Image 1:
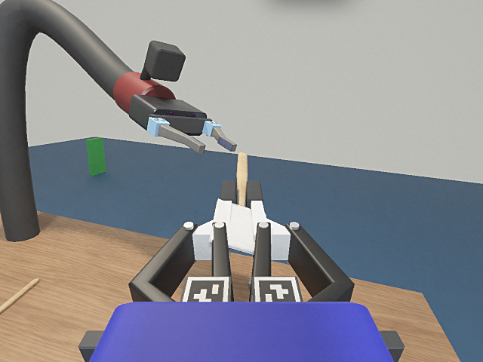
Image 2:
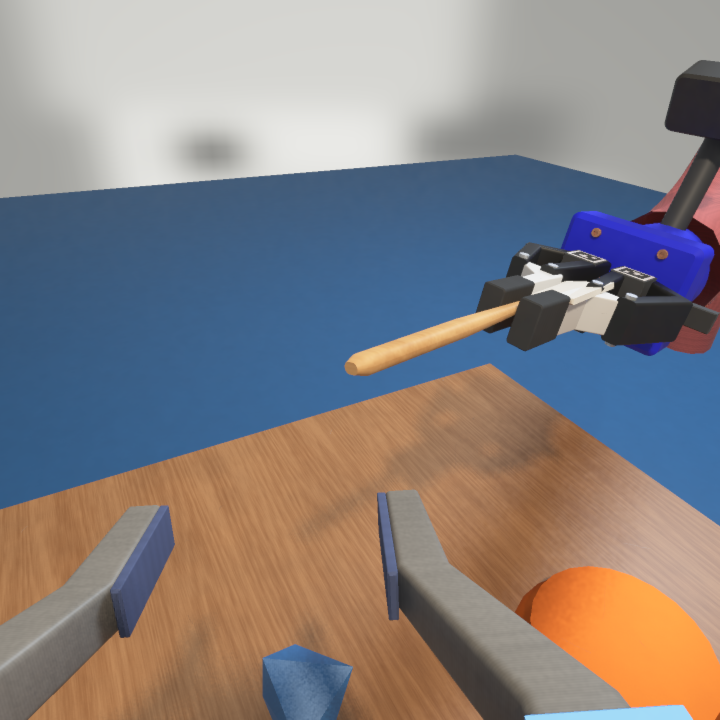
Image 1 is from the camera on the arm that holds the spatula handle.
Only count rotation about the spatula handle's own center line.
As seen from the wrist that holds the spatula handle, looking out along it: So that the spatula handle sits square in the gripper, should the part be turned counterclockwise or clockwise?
counterclockwise

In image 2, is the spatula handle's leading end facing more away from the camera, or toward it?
toward

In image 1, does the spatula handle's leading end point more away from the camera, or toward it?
away
